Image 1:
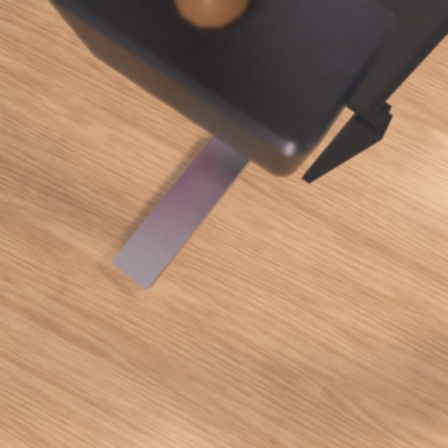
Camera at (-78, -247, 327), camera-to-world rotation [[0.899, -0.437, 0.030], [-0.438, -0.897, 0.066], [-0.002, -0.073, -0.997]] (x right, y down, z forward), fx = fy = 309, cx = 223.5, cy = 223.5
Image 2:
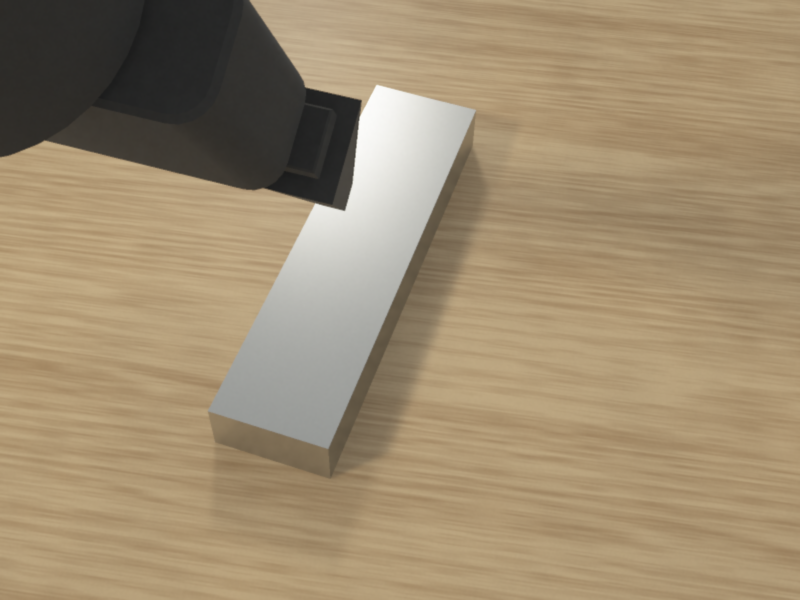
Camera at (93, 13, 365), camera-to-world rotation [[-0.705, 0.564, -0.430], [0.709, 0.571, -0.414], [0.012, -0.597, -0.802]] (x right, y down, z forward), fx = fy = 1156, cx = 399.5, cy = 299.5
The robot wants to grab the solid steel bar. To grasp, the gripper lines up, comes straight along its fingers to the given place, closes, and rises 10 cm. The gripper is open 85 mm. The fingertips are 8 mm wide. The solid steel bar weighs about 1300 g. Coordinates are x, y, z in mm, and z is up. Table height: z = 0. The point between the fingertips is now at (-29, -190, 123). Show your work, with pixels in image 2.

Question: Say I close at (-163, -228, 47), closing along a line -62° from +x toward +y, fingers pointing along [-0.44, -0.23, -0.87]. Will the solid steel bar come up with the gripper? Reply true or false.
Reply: Open fingertips: (313, 46) and (515, 91)
Their height above the table: 47 mm
Way in: clear.
Between the pads: nothing. They close 27 mm short of it.
Answer: false
